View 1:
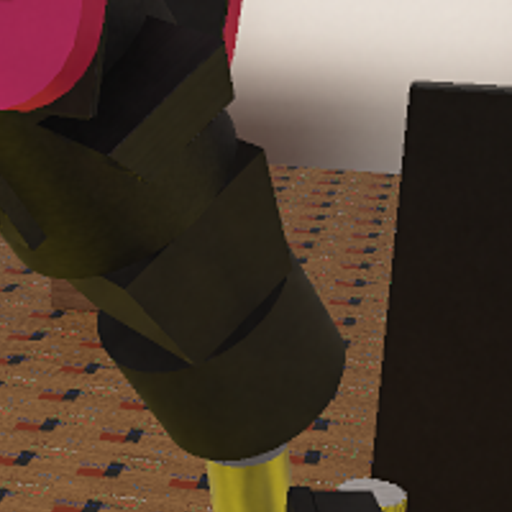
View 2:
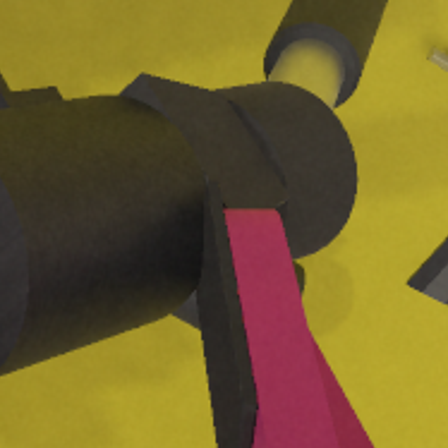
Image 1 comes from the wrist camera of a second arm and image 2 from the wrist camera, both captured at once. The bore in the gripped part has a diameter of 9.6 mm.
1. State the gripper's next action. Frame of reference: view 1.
Swing the gripped part's rear end 18° right and 19° to the far side, pivoting on its leading end. Move the gripped part 1.5 mm left and 0.5 mm to the near side. Then guide it straight on.
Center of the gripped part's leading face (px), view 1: (251, 380)
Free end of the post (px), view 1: (245, 444)
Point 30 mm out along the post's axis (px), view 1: (209, 179)
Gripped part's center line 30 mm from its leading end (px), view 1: (120, 183)
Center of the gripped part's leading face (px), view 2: (278, 170)
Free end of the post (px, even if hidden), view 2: (282, 132)
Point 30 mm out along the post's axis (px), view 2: (228, 254)
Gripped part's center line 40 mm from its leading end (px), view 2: (50, 226)
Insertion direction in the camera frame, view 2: [0.34, -0.39, 0.86]
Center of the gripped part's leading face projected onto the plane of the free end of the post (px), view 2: (289, 143)
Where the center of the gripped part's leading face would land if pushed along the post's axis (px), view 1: (259, 440)
